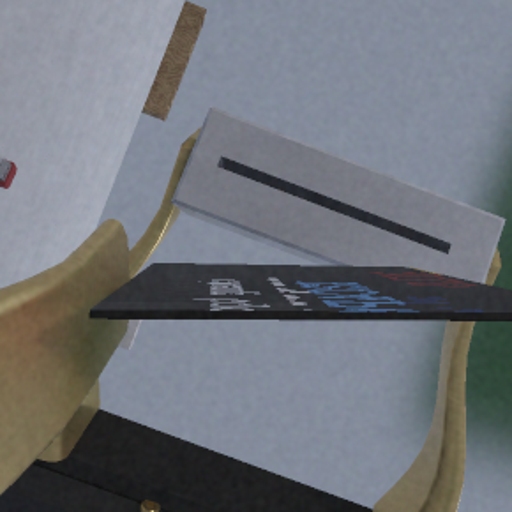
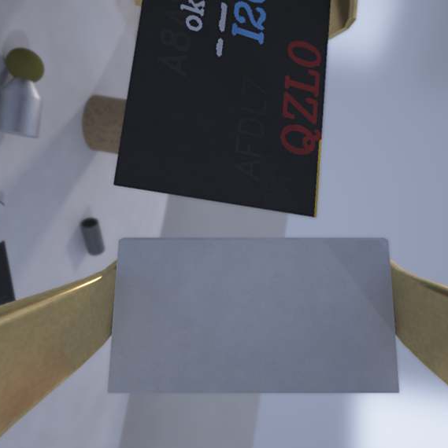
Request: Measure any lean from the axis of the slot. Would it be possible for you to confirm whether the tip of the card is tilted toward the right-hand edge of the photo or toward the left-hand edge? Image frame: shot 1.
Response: It is tilted toward the left-hand edge.

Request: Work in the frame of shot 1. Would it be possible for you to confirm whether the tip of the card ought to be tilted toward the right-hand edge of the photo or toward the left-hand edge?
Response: It ought to be tilted toward the right-hand edge.

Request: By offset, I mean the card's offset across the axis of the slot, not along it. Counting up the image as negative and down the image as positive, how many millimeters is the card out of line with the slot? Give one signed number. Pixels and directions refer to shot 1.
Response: +13.8 mm

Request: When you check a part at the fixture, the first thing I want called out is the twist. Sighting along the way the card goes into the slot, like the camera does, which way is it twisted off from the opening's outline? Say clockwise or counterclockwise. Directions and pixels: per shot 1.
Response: counterclockwise

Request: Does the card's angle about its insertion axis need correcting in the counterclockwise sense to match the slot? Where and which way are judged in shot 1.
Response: No.

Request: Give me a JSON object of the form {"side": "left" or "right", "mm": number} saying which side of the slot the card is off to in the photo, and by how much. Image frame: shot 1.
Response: {"side": "left", "mm": 11.3}

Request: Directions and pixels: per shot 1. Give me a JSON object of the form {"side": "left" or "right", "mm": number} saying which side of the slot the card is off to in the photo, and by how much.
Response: {"side": "left", "mm": 11.3}

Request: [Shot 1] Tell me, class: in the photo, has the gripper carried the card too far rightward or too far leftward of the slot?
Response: It has carried it too far leftward.

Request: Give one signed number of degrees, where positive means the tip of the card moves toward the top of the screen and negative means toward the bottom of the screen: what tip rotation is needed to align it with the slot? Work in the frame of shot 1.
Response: -3.7

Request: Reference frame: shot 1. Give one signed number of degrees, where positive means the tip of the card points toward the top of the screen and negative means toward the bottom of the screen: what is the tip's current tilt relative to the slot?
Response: 3.7
